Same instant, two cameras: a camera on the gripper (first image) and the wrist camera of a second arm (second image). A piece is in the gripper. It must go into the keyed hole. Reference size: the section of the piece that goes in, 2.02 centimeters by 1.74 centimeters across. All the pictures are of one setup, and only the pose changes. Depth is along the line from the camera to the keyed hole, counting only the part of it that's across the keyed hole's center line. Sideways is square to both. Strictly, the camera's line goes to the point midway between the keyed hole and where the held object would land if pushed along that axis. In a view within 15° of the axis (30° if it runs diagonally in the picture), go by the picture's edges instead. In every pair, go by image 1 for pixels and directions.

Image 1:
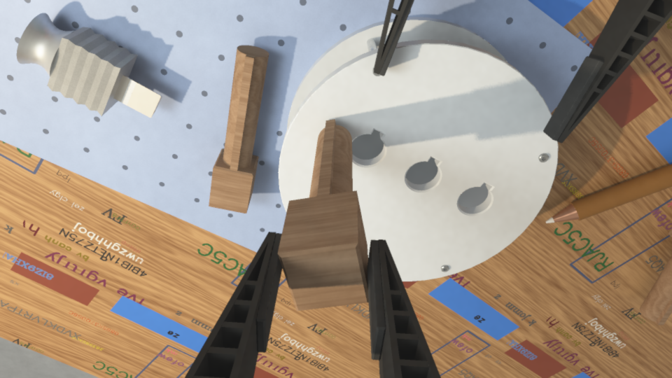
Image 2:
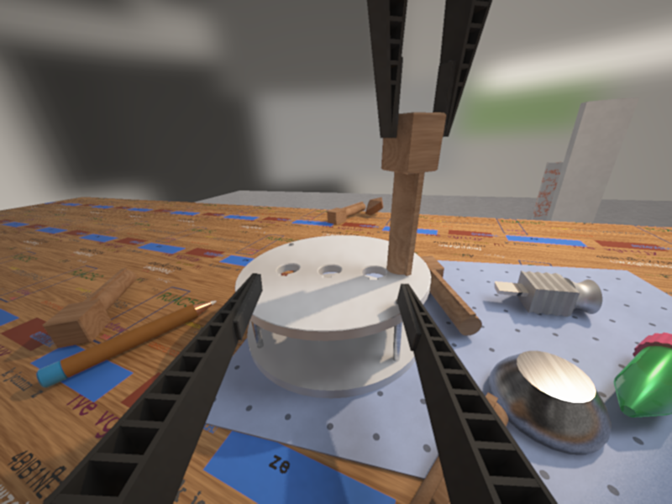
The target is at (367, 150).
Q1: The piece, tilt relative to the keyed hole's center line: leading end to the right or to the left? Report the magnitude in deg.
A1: 1.2 degrees right

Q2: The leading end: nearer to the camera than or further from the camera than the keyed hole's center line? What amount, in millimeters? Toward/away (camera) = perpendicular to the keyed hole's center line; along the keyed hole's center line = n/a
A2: 8.0 mm nearer
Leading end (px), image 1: (334, 140)
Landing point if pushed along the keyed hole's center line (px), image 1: (334, 139)

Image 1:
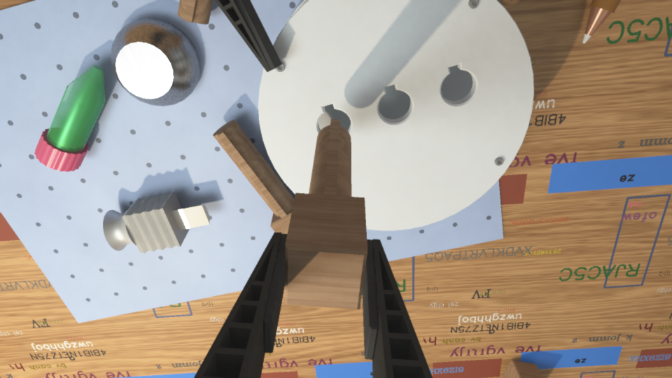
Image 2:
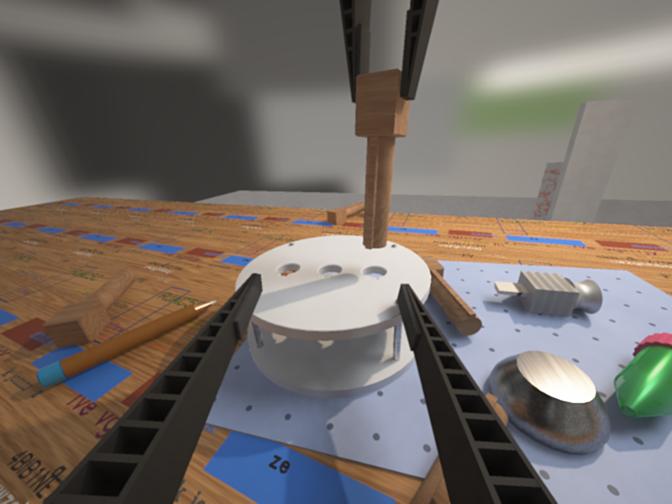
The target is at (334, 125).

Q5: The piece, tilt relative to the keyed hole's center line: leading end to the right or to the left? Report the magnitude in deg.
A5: 2.0 degrees right

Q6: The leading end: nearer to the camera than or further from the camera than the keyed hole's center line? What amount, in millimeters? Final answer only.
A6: 0.2 mm nearer
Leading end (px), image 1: (334, 140)
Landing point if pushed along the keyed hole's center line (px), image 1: (333, 125)

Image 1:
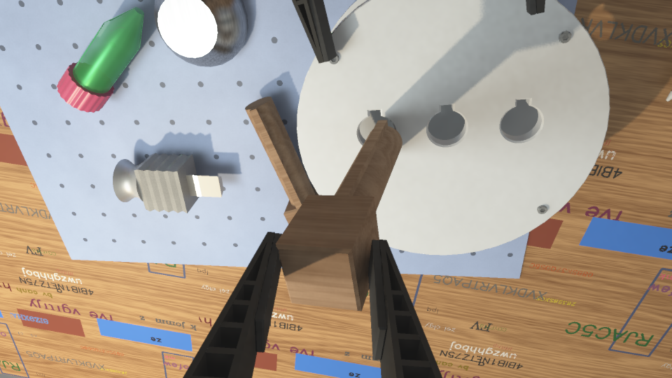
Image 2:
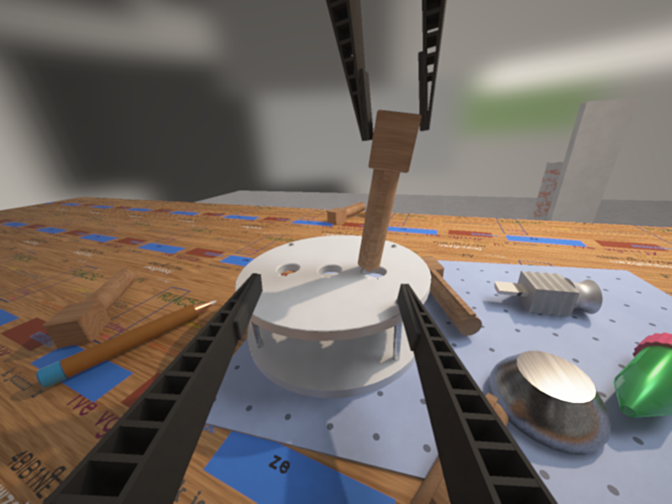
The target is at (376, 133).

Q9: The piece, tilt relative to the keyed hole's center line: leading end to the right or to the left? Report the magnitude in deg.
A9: 9.7 degrees right

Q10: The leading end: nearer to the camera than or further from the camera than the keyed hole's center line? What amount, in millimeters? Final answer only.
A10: 2.2 mm further
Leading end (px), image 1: (384, 141)
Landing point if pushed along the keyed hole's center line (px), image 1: (385, 138)

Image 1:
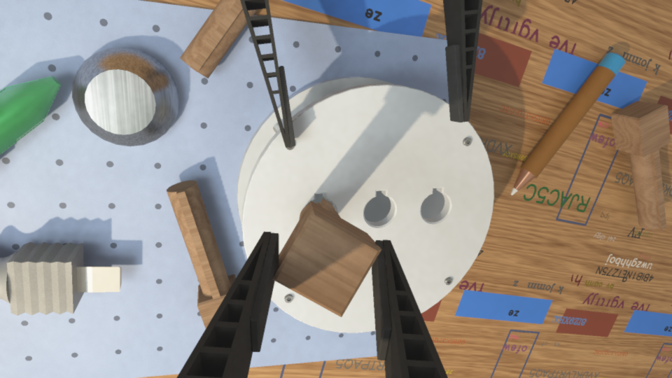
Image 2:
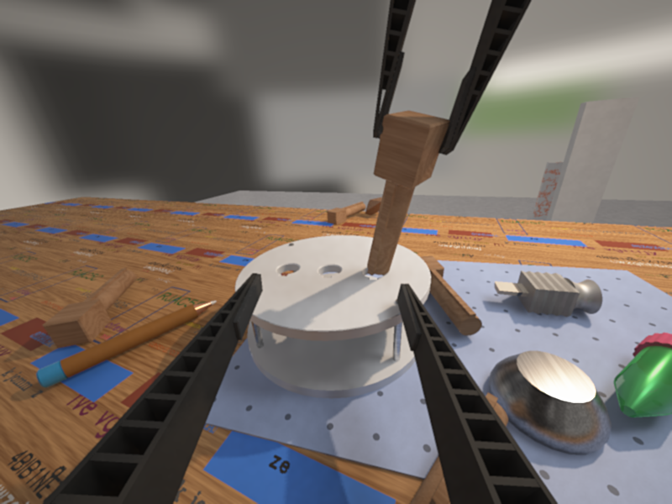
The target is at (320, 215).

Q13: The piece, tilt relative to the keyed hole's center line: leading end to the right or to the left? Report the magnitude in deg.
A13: 1.9 degrees right
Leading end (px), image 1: (315, 218)
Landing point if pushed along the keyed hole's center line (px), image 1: (314, 216)
